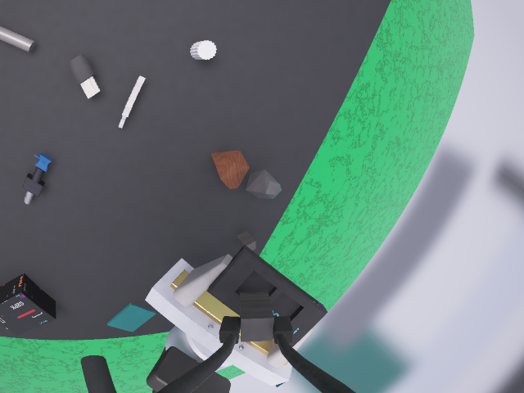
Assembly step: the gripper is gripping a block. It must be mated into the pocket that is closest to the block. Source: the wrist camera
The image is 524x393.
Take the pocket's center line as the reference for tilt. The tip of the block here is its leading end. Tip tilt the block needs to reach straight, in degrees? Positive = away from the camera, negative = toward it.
+10°
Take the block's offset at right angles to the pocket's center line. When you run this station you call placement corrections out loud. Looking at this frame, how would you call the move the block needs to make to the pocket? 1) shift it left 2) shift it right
2
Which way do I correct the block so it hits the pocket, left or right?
right
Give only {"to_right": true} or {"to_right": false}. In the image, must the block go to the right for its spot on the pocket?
{"to_right": true}
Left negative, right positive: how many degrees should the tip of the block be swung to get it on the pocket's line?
5°
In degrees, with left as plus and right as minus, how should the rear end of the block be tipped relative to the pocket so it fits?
+5°
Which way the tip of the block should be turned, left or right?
It should be turned to the right.
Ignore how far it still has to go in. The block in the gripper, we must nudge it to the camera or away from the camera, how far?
To the camera, 1.7 mm.
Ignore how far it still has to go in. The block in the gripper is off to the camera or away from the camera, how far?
Away from the camera, 1.7 mm.
